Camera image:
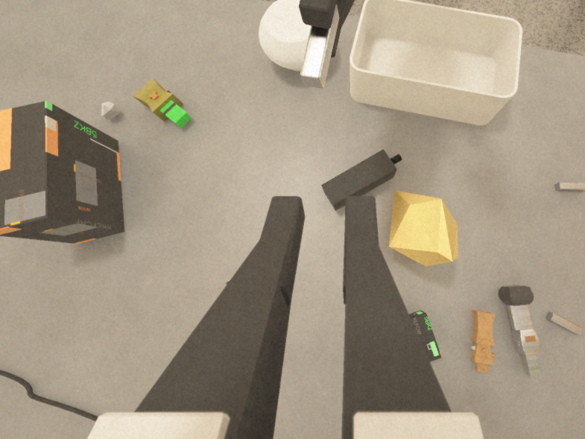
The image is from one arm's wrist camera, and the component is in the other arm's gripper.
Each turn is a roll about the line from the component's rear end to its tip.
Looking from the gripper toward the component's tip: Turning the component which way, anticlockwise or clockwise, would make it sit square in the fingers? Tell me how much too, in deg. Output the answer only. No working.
4.1 deg anticlockwise

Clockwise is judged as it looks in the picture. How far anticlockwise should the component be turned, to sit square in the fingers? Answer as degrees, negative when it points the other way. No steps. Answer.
-4.1
